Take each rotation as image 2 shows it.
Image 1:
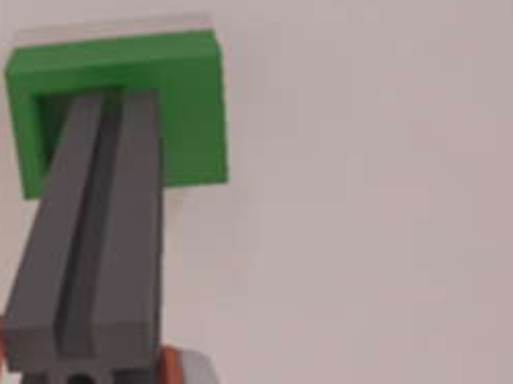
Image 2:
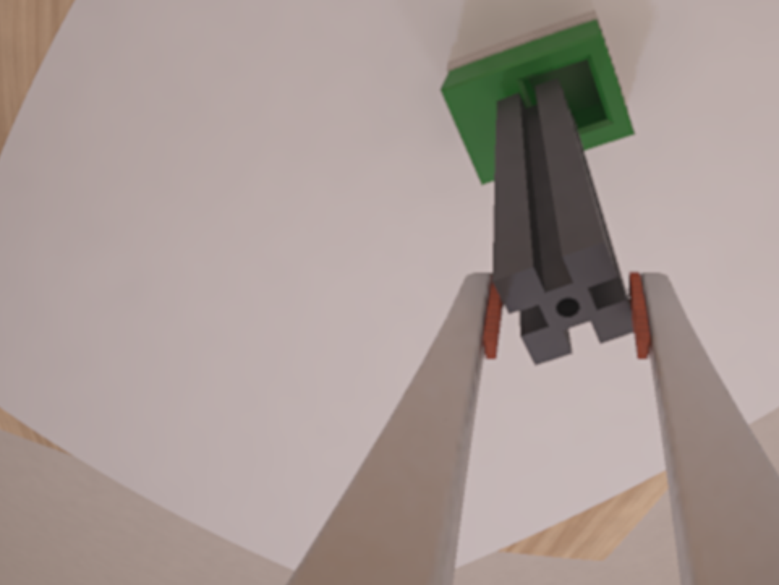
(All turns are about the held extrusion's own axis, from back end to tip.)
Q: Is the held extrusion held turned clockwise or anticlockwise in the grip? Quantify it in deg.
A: Anticlockwise, 19.7°
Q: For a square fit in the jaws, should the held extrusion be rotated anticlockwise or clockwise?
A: Clockwise
